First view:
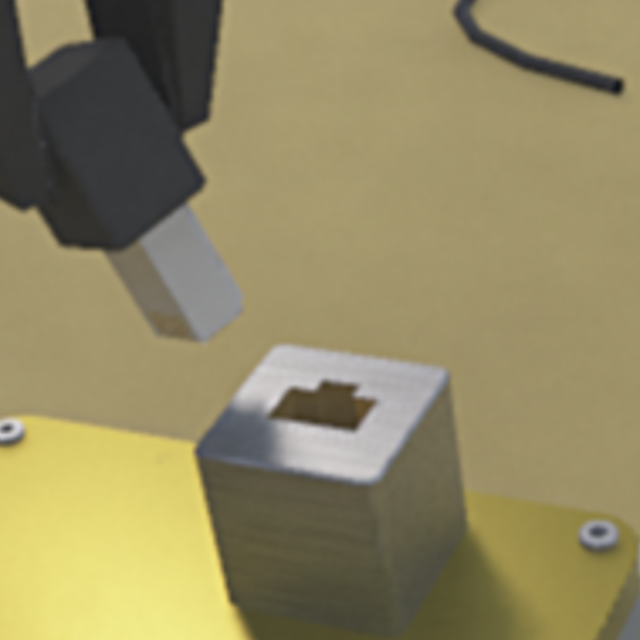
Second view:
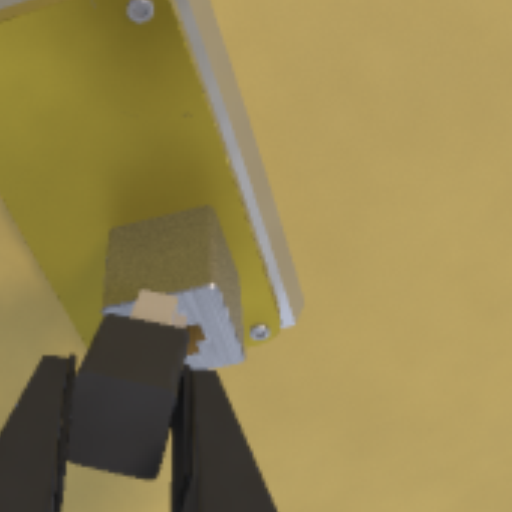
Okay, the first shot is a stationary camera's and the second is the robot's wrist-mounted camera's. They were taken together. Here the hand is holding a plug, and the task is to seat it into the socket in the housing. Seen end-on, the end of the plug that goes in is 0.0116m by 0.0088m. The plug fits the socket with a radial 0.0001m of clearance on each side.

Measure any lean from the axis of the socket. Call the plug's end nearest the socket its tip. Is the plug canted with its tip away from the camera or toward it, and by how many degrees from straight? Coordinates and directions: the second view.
Tip away from the camera, 20.1°
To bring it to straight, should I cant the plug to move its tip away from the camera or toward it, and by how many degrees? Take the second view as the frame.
Tip toward the camera, 20.1°
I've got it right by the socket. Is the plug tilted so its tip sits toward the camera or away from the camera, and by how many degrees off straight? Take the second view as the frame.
Tip away from the camera, 20.1°
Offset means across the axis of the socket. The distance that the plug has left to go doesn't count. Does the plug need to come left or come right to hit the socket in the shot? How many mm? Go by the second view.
Right, 3.8 mm
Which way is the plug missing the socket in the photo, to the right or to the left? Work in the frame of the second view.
It's missing it to the left.
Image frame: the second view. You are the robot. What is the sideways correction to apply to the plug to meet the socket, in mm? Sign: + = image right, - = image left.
+3.8 mm
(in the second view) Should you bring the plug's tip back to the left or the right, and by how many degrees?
The left, 7.9°
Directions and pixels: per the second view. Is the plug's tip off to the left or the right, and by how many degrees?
The right, 7.9°
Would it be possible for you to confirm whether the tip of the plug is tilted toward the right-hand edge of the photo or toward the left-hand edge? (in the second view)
It is tilted toward the right-hand edge.
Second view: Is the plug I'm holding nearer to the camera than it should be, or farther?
It's nearer than it should be.
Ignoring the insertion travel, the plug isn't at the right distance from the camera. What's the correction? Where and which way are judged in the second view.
Move it farther from the camera.
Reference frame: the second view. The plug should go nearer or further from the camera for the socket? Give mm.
Further, 14.4 mm.
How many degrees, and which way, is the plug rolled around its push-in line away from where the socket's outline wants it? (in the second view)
24.8° clockwise.
